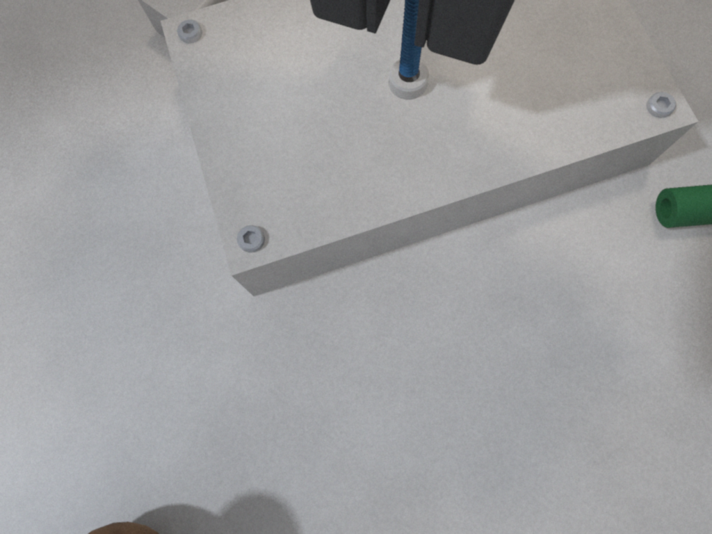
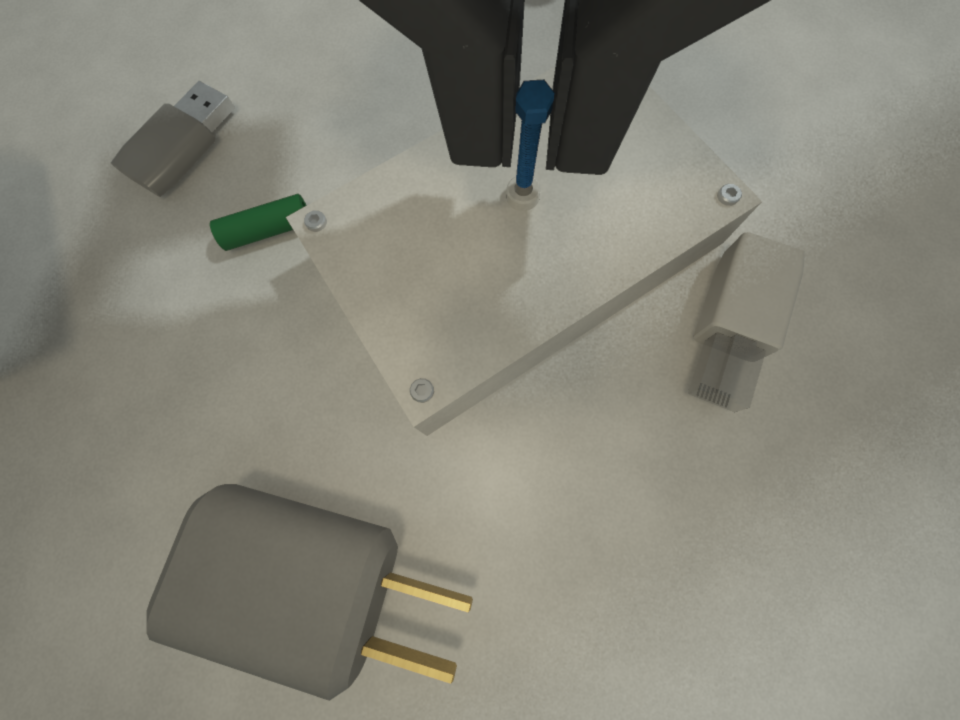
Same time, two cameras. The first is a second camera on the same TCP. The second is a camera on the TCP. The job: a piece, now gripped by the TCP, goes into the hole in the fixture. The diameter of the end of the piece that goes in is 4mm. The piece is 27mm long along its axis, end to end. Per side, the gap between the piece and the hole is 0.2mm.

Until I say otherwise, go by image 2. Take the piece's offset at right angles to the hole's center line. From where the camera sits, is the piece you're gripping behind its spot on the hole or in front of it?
Behind
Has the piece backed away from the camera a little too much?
Yes
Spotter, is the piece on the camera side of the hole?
No
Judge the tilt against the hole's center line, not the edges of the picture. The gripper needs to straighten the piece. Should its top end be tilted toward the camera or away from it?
away
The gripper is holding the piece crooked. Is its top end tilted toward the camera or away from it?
toward
